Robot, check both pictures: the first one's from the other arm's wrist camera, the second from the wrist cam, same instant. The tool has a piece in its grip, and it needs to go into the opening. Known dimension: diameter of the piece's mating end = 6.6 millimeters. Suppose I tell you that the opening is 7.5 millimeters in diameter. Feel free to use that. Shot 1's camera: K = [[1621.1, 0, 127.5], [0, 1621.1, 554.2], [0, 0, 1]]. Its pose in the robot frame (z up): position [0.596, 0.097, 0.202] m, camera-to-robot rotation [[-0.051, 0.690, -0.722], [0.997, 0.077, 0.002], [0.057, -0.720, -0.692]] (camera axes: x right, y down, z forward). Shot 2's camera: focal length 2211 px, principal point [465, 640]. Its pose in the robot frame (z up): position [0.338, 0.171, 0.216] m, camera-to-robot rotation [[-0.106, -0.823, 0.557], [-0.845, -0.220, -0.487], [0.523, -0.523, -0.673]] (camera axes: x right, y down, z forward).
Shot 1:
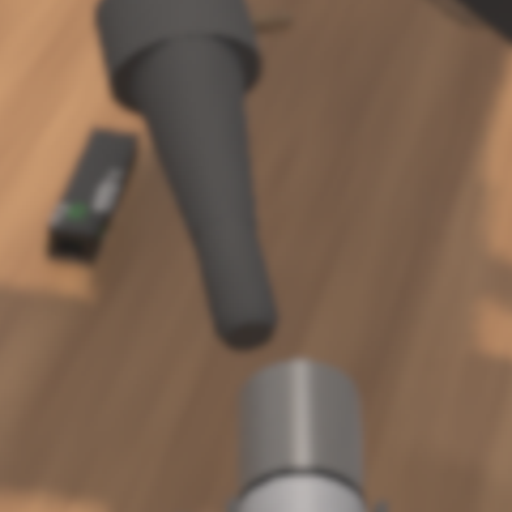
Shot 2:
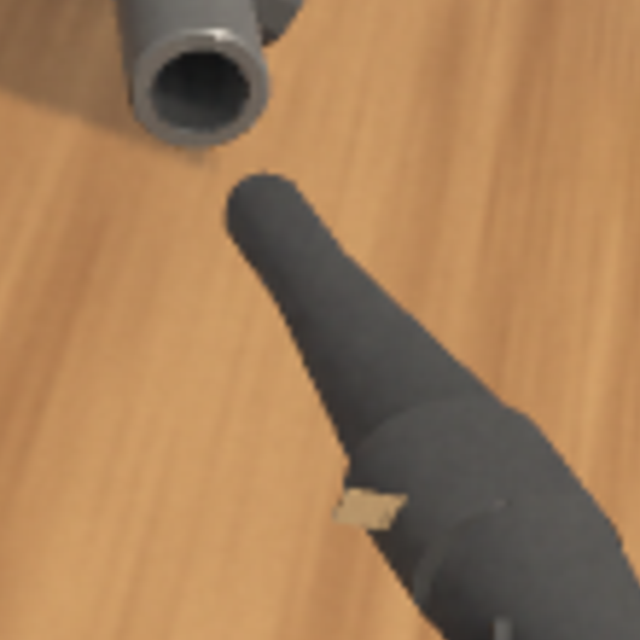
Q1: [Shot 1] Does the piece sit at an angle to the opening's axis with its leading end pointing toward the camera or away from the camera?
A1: away
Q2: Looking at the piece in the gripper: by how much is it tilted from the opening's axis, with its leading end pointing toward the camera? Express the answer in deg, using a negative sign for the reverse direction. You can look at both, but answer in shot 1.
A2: -11
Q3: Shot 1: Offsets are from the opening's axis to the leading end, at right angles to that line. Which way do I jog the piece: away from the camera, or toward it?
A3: toward
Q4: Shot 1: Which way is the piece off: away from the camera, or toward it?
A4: away
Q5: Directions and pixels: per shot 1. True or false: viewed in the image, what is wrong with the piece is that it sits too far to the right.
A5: False
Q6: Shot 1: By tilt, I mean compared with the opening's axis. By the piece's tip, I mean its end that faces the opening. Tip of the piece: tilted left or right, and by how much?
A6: Right by 11°
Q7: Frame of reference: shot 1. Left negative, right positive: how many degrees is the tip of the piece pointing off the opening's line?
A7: 11°
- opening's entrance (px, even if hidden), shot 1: [297, 401]
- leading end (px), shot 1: [249, 336]
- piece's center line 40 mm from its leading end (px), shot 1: [177, 42]
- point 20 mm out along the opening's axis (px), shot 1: [294, 257]
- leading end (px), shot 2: [255, 200]
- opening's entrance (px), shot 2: [199, 92]
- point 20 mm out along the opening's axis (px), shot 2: [230, 250]
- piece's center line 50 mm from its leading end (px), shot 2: [552, 617]
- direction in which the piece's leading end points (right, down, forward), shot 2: [-0.44, -0.66, 0.60]
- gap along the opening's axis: 9.8 mm
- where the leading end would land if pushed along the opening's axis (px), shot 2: [239, 126]
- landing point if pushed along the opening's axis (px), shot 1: [249, 410]
